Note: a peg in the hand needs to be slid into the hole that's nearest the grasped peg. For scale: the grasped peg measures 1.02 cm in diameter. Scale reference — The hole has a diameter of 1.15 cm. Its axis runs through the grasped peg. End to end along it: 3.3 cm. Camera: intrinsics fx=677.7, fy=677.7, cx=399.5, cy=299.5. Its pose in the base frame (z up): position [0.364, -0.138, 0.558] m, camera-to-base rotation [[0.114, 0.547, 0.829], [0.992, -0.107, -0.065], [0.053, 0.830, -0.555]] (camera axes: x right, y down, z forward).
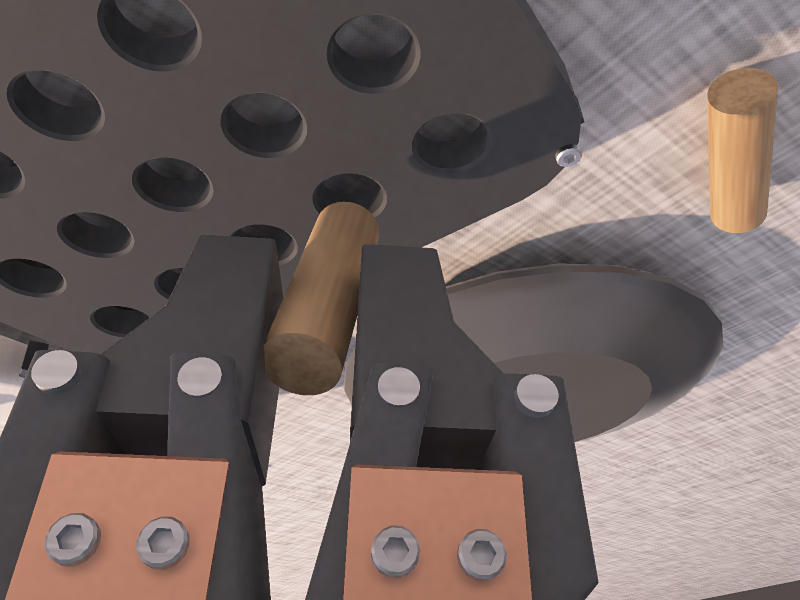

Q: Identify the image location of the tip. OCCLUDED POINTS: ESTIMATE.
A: (347, 230)

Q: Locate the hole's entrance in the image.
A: (349, 199)

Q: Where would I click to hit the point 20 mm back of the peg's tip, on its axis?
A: (321, 304)

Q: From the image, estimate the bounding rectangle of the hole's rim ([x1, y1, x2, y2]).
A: [315, 175, 383, 221]

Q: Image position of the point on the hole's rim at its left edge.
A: (315, 199)

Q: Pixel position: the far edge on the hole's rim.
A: (350, 221)

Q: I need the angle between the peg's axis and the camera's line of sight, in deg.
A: 32.5

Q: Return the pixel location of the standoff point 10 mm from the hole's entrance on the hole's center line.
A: (350, 246)

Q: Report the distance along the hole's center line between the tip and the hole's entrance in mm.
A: 8.4 mm

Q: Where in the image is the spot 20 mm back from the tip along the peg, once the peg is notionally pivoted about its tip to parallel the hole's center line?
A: (349, 337)

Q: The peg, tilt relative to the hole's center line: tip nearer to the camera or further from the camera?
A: further

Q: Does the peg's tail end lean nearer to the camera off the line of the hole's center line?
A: yes

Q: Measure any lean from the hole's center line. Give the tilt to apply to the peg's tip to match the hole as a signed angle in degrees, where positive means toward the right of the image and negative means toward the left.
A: -10.5°

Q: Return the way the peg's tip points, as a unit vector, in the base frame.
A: [0.35, 0.13, -0.93]

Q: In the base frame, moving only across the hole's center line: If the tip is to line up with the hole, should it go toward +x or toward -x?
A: +x

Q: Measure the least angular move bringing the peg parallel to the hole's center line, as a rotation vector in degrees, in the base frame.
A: [-7, 21, 0]

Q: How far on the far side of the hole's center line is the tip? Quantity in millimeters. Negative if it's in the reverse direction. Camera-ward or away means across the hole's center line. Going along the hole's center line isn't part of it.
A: -2.0

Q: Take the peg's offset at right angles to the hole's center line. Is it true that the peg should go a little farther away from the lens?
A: Yes
